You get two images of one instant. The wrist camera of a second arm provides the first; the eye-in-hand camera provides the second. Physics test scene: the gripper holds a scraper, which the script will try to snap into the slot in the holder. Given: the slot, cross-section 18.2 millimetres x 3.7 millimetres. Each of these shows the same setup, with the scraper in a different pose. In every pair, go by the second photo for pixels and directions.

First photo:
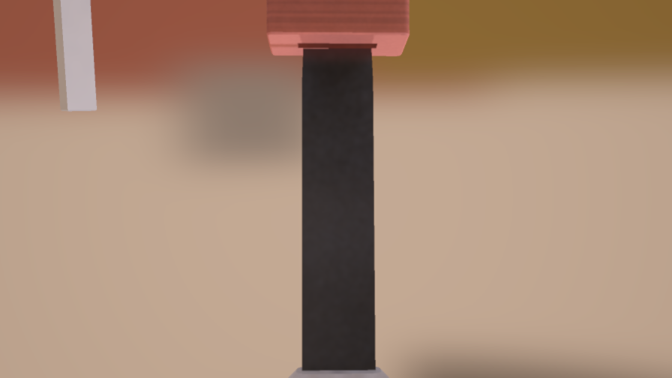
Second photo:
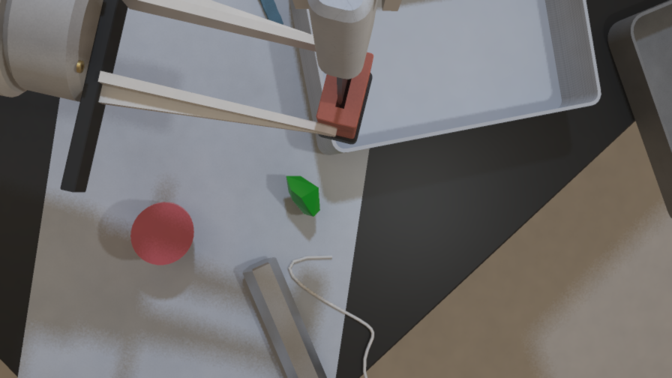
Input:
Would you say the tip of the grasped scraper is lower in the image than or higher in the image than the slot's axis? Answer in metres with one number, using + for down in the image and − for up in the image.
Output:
0.000
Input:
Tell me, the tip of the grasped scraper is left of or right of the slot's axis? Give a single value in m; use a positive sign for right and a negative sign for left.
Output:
0.000
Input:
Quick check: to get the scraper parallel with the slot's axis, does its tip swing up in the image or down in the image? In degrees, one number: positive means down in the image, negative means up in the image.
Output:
0
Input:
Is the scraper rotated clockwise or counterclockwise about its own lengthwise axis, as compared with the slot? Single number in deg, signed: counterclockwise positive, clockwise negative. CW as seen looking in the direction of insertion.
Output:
0
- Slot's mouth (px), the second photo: [345, 86]
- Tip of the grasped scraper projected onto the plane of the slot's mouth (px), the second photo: [344, 86]
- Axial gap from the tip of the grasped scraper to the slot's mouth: 0.001 m

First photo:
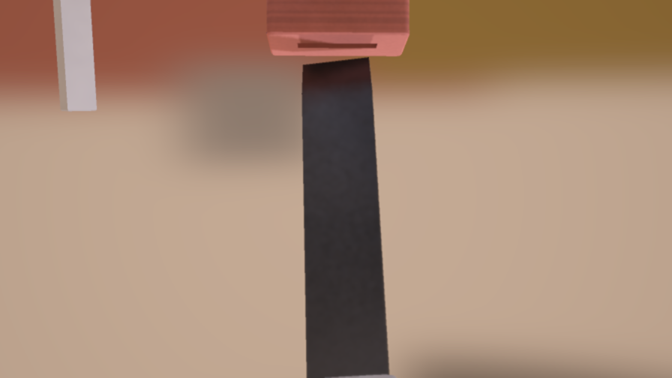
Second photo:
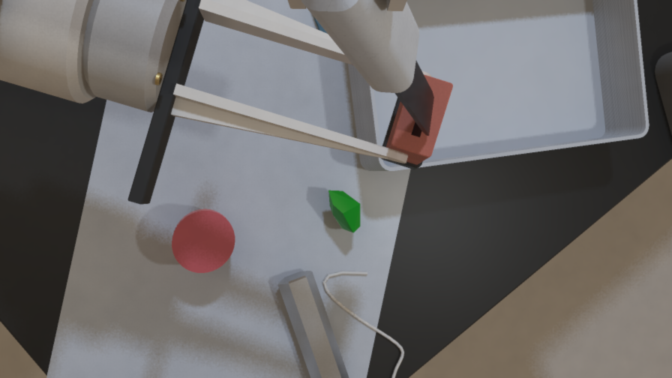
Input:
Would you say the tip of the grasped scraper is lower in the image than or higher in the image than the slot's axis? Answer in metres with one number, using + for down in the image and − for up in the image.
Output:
+0.001
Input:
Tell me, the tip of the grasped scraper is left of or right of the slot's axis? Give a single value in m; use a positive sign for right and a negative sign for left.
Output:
+0.003
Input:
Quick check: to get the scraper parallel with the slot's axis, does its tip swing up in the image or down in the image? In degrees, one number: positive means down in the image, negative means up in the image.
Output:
-6
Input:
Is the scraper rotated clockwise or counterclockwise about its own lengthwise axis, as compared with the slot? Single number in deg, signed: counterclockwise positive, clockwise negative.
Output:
+10
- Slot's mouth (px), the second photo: [422, 114]
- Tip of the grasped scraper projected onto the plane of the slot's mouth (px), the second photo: [429, 117]
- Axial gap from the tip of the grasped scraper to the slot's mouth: 0.003 m

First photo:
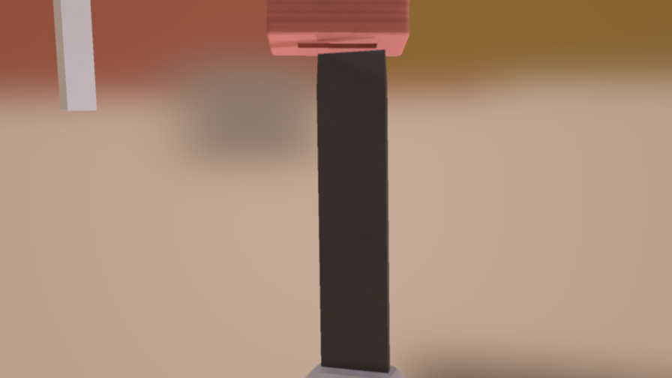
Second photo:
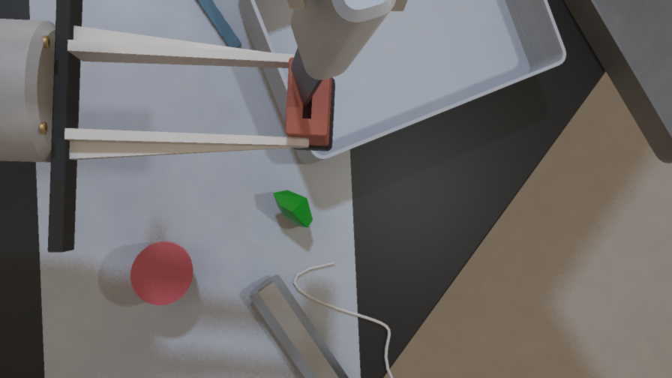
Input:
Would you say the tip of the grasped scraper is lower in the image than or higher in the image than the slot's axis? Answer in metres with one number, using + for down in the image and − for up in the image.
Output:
-0.003
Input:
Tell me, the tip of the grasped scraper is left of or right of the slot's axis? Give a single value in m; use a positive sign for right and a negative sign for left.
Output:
-0.004
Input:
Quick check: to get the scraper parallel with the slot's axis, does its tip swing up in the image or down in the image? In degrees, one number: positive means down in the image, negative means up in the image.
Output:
0
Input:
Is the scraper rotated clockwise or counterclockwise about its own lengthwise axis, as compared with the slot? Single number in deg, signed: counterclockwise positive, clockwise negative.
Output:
+21
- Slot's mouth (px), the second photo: [307, 96]
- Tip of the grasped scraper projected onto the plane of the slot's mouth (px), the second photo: [298, 88]
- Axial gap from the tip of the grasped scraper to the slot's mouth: 0.003 m

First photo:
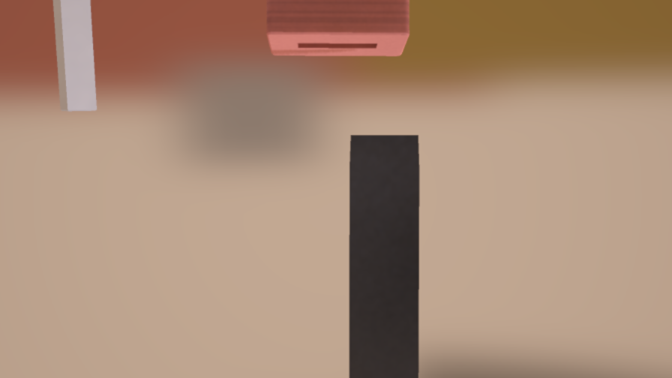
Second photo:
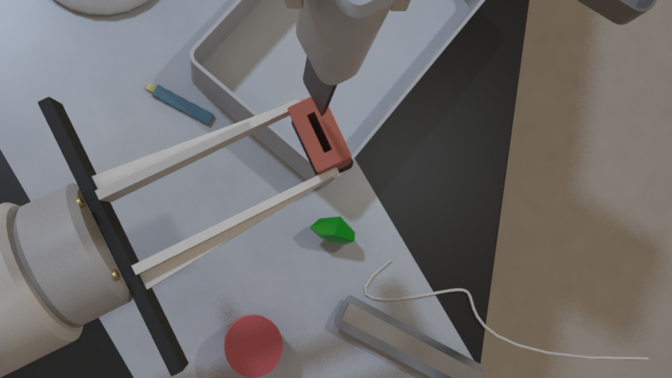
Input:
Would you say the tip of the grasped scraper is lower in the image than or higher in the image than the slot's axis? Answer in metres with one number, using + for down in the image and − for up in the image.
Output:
-0.011
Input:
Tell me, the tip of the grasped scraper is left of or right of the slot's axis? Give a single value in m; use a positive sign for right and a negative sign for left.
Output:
-0.002
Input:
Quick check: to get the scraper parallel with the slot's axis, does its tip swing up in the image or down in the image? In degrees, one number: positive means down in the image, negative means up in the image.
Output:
-3
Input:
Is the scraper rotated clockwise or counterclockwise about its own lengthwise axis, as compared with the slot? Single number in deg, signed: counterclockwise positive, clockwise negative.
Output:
+3
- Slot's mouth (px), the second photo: [319, 132]
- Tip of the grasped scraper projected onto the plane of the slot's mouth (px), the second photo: [315, 106]
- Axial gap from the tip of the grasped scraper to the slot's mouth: 0.020 m

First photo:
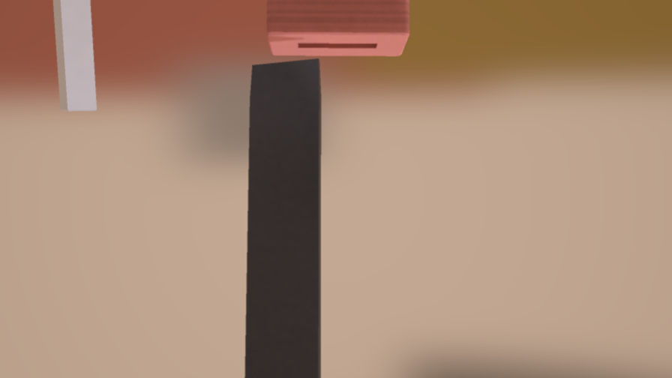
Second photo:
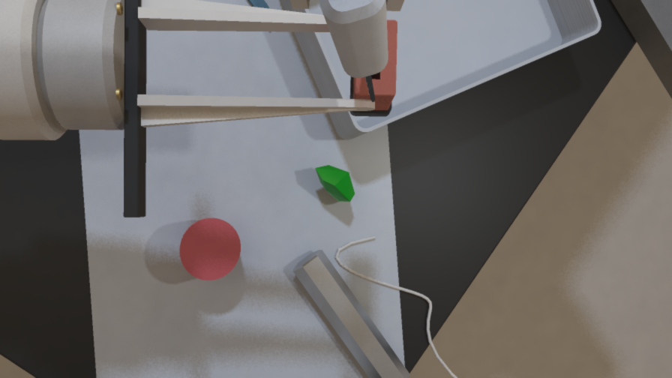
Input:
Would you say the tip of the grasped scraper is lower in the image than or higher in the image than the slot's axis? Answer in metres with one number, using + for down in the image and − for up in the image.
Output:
+0.012
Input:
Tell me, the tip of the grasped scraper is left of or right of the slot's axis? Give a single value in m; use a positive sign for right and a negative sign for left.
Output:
-0.003
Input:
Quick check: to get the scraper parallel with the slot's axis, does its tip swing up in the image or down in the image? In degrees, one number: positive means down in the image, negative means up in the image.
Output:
0
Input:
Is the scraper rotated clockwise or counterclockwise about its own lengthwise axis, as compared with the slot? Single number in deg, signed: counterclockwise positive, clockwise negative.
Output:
+16
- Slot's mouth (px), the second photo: [376, 57]
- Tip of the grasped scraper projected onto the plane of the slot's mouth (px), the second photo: [368, 85]
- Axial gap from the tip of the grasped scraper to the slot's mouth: 0.005 m

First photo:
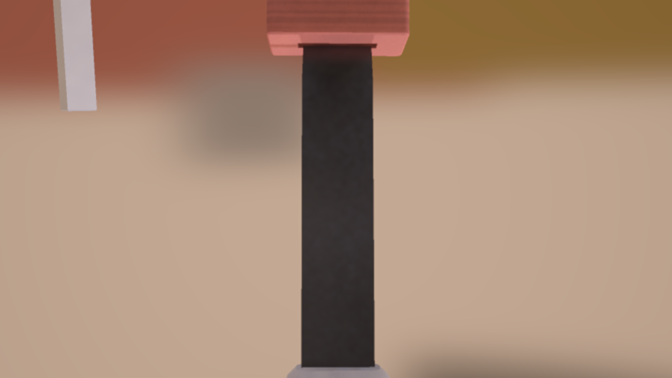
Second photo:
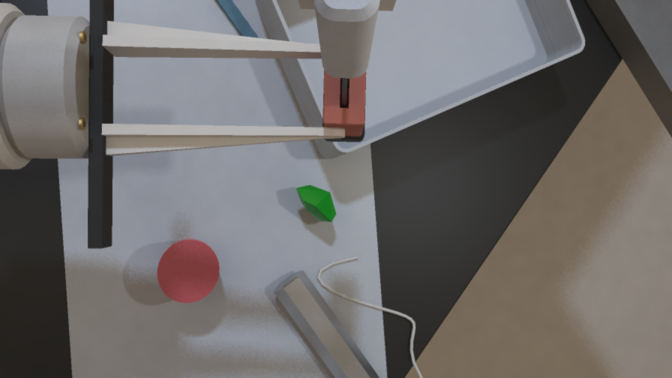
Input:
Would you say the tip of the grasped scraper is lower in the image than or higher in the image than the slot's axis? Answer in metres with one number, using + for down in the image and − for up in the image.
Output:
0.000
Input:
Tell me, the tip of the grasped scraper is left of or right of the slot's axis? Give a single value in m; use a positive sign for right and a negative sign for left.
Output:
0.000
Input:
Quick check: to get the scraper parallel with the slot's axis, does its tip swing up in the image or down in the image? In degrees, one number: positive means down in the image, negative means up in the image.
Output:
0
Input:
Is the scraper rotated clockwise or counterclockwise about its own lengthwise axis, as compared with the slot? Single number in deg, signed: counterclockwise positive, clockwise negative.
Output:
0
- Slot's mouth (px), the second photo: [344, 85]
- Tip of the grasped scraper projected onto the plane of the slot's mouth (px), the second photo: [344, 85]
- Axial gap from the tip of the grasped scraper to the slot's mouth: 0.000 m
